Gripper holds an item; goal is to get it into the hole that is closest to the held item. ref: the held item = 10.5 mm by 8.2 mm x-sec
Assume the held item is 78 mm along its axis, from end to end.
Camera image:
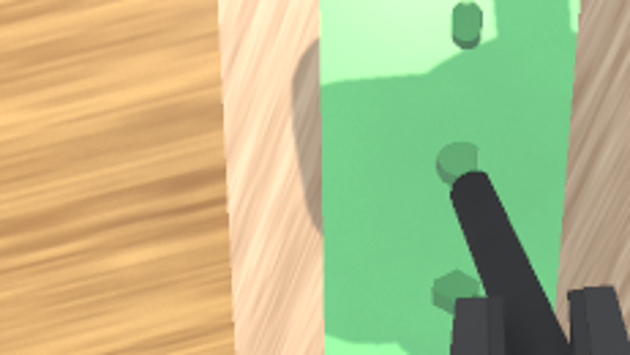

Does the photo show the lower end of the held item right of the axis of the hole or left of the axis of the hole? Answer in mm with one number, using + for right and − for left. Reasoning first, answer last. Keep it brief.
Tip at (474, 193), hole at (461, 165)
Gap along the axis ≈ 15.6 mm
Pushed straight in, it lands at (474, 168)
Its miss has a component of 12.9 px right
Scale that way ≈ 4.47 px/mm
Offset = 12.9 / 4.47 = 2.9 mm
So: 2.9

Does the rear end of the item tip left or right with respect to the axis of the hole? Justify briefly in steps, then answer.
Tip at (474, 193)
50 mm back along its center line: (521, 301)
If it were straight, that would be at (478, 303)
The difference has a component of 43.3 px right
At about 5.92 px/mm, that's 43.3 / 5.92 = 7.3 mm
Its rear end leans asin(7.3 / 50) = 8° that way, so its tip points left
So: Right

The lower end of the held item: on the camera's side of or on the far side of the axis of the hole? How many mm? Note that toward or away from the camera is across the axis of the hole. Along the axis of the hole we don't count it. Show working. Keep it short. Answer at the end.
Tip at (474, 193), hole at (461, 165)
Gap along the axis ≈ 15.6 mm
Pushed straight in, it lands at (474, 168)
Its miss has a component of 2.4 px away from the camera
Scale that way ≈ 4.18 px/mm
Offset = 2.4 / 4.18 = 0.6 mm
So: 0.6 mm to the far side

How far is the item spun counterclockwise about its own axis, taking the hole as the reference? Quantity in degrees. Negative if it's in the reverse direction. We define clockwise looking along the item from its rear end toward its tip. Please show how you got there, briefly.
Across its tip, its midline runs from (455, 196) to (493, 190)
Matched to the hole, that would run from (455, 194) to (494, 193)
So it's rolled about 8° counterclockwise
So: 8

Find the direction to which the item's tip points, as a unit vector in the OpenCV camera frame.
[-0.24, -0.39, 0.89]

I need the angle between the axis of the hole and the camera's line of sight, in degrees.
20

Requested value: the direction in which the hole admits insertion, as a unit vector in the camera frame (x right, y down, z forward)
[-0.10, -0.39, 0.92]

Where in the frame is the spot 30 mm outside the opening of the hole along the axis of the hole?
(461, 218)

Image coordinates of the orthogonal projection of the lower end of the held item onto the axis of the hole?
(461, 191)

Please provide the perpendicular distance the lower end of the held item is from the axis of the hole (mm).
2.9
